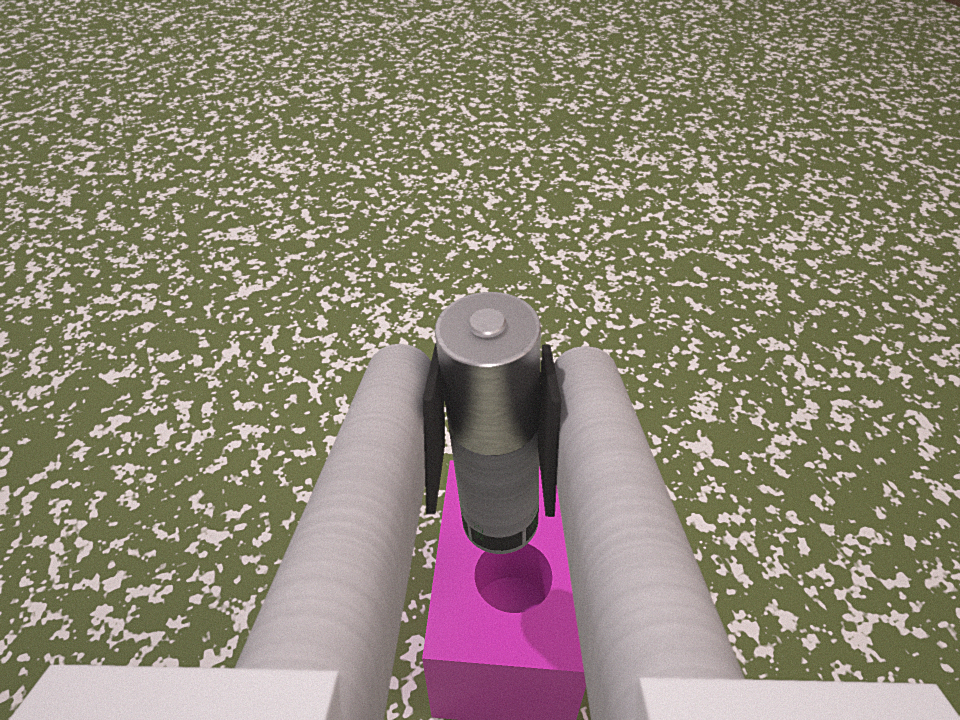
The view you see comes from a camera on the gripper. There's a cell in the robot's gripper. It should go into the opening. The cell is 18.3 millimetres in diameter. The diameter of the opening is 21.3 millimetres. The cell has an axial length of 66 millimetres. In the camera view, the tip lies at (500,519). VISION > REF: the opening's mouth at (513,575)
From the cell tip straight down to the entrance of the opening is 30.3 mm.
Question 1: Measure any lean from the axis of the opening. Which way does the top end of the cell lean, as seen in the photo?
Left
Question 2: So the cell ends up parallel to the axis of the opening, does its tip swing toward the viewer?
yes
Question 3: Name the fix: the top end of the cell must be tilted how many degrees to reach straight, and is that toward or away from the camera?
2 degrees away from the camera
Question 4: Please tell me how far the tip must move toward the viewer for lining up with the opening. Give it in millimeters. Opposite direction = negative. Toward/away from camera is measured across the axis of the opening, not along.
-1.4
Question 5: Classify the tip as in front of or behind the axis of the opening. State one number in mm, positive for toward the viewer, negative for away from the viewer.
1.4
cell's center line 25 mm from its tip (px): (496,459)
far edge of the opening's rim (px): (514,540)
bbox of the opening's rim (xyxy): [474, 540, 552, 613]
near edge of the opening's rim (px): (511,612)
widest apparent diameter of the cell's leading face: 76 px
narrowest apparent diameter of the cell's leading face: 67 px
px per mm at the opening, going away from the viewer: 3.4
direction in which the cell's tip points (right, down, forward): [0.06, 0.68, 0.73]
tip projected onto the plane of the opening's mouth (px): (498,579)
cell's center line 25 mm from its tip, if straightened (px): (502,457)
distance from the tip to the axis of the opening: 4.2 mm
